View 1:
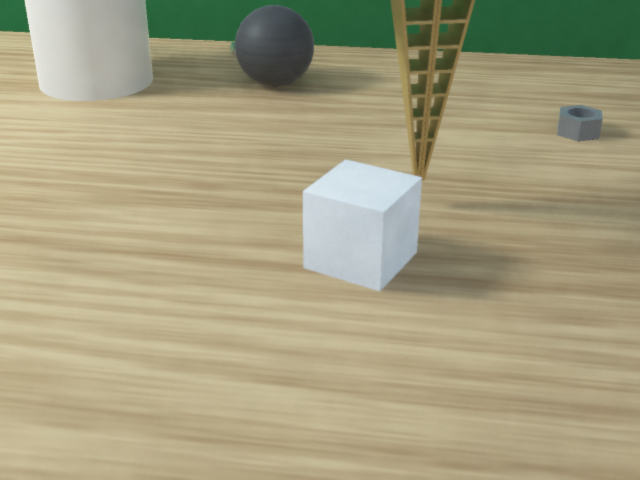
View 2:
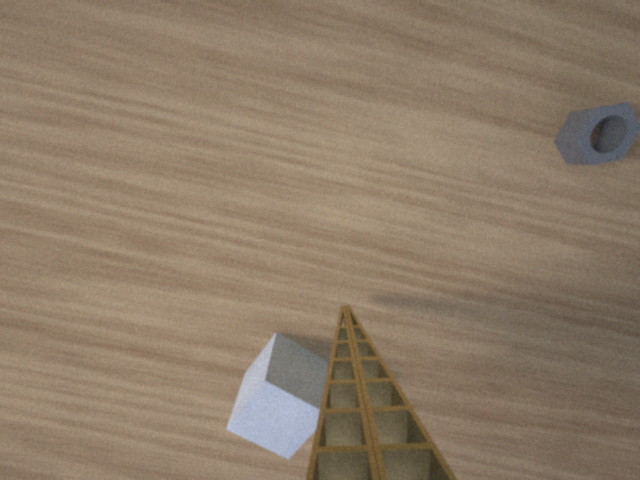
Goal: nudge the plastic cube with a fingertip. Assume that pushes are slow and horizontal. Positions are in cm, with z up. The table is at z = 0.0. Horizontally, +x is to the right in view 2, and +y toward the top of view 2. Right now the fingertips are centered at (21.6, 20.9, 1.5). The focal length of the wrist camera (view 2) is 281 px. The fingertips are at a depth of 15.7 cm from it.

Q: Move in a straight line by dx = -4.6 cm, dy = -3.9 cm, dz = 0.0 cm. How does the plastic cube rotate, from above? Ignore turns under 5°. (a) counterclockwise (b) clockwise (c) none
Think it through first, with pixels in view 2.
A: The push goes from (345, 308) to (266, 366).
In view 2, it goes mostly left.
The center of mass is at (282, 391). Projected to the push's height, it's at (283, 385).
The push's line passes above the center of mass.
Pushing left, above the center of mass, turns it counterclockwise.
Answer: a
